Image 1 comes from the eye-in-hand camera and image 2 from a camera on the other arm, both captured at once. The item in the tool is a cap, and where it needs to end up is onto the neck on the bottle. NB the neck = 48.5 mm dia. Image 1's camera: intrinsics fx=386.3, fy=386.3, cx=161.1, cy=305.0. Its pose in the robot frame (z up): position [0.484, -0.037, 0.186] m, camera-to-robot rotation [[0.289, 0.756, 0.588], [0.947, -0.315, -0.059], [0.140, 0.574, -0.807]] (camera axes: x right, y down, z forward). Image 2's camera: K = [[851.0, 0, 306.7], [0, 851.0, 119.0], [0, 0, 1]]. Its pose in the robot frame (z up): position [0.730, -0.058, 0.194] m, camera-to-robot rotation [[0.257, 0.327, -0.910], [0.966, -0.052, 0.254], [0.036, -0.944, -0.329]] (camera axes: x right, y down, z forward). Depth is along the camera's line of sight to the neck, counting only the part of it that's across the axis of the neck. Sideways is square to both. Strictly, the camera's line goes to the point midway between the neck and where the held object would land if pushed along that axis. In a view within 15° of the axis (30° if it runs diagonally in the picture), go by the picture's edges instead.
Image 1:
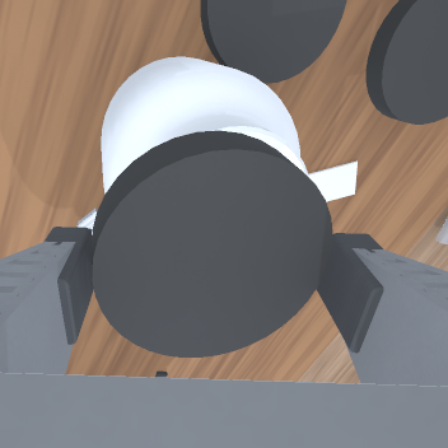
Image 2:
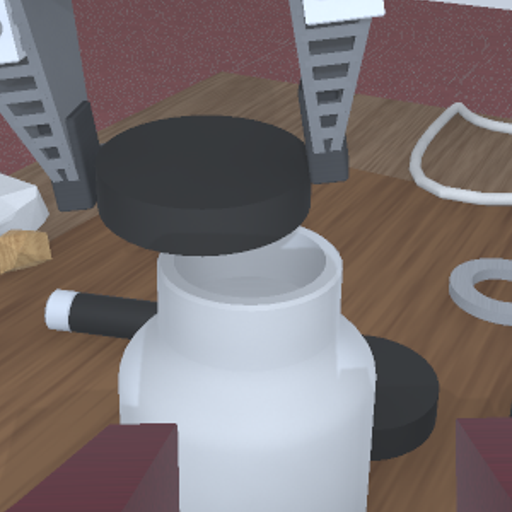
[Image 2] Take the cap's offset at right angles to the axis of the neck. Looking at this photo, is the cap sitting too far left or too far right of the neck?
It's sitting too far left.

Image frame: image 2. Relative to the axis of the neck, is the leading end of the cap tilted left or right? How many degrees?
0°

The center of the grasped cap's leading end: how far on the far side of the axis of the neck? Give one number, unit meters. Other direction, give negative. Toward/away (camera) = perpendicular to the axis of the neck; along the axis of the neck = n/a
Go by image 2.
+0.0017

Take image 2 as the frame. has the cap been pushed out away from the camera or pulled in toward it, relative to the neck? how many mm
pushed out away from the camera, 1.7 mm

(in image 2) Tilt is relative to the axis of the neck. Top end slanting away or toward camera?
toward
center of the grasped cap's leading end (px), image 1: [202, 245]
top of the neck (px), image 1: [229, 219]
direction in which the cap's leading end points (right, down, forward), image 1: [-0.15, -0.63, 0.77]
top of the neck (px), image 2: [250, 257]
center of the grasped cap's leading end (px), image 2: [205, 200]
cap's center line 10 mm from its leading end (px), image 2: [205, 165]
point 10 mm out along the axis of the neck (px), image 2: [250, 223]
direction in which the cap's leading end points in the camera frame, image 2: [-0.04, 0.92, 0.39]
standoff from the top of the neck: 0.0158 m
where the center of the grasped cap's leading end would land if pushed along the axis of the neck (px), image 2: [205, 255]
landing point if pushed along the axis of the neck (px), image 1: [189, 220]
